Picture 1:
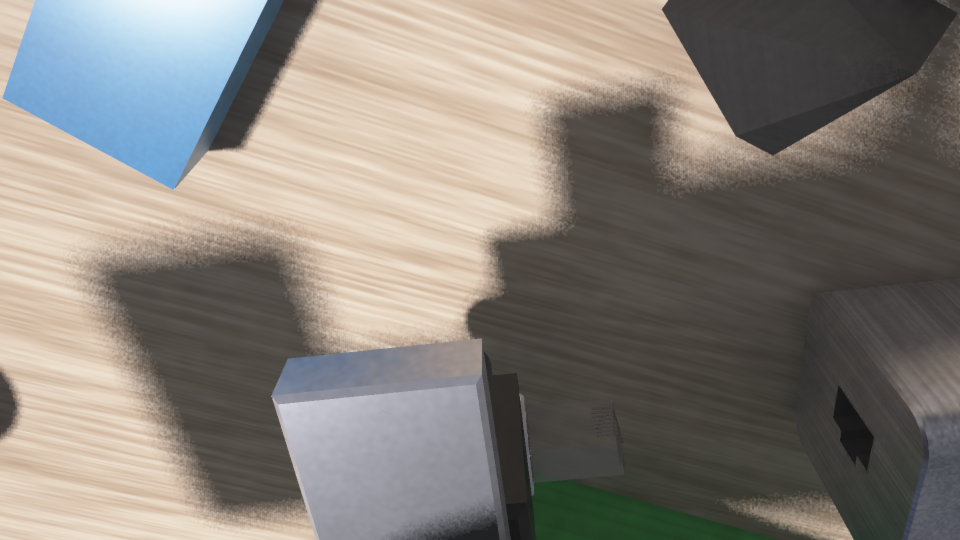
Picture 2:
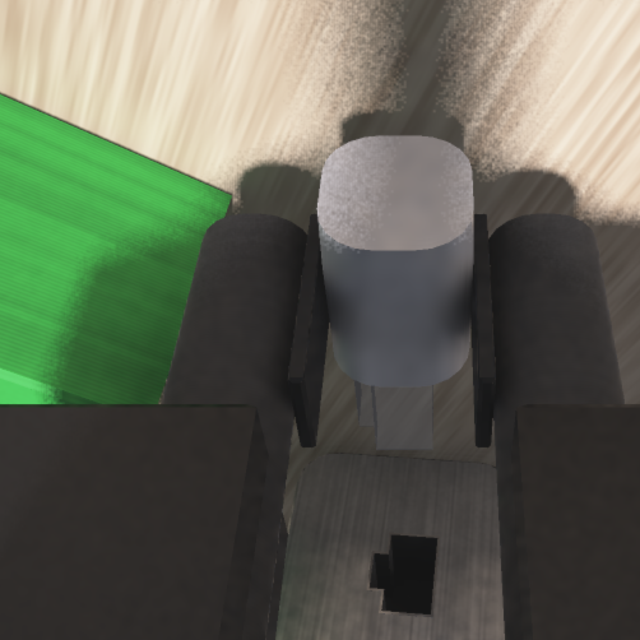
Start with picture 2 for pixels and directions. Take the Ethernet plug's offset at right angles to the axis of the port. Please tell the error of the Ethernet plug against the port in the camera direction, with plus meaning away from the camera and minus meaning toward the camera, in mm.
+3 mm
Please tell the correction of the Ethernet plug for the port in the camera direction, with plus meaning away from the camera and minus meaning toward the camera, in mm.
-3 mm
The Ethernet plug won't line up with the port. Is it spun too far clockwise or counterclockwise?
It's spun 4.7° too far counterclockwise.
